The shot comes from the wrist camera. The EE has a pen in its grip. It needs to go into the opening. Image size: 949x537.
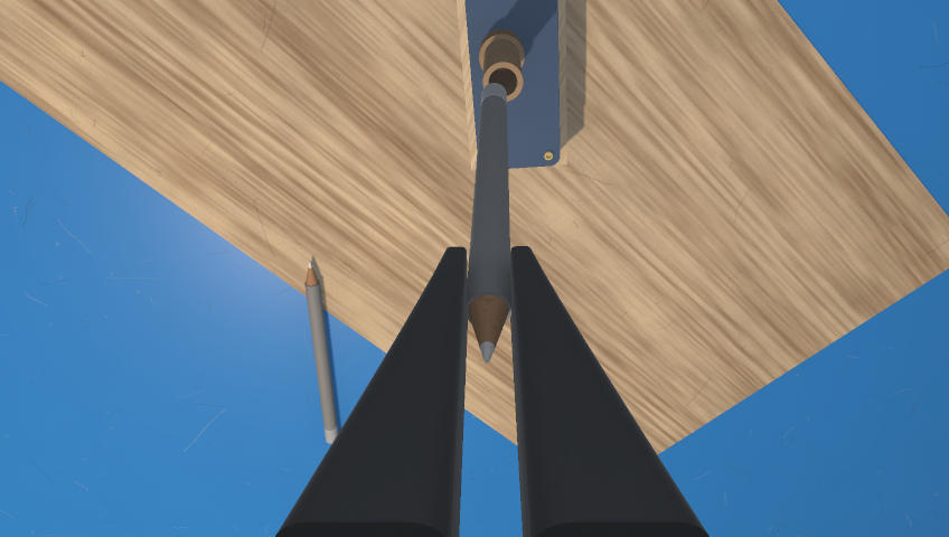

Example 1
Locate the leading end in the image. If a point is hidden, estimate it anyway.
(494, 94)
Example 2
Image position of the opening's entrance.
(502, 82)
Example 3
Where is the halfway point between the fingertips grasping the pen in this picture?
(488, 279)
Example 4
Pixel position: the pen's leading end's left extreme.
(484, 94)
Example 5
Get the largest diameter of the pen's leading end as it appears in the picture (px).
19
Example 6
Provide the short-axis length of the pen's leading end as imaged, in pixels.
19
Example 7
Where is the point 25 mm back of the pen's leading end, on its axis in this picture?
(493, 119)
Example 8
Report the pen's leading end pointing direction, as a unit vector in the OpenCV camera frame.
[0.03, -0.53, 0.85]
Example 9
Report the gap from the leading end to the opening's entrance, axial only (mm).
19.4
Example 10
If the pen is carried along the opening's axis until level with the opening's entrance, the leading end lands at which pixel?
(494, 78)
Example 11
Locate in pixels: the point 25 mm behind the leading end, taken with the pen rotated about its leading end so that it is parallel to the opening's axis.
(494, 118)
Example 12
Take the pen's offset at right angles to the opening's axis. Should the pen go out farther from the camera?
Yes
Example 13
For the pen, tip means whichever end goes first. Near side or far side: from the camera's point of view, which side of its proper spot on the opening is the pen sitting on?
Near side
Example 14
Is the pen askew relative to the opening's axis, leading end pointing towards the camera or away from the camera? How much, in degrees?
1 degree towards
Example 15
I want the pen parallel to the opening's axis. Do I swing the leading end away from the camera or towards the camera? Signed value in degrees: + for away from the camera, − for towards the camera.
1
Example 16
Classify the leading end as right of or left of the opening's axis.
Left
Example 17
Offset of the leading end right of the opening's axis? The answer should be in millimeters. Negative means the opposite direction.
-3.3
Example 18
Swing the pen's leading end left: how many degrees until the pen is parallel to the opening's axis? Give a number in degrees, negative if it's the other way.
1
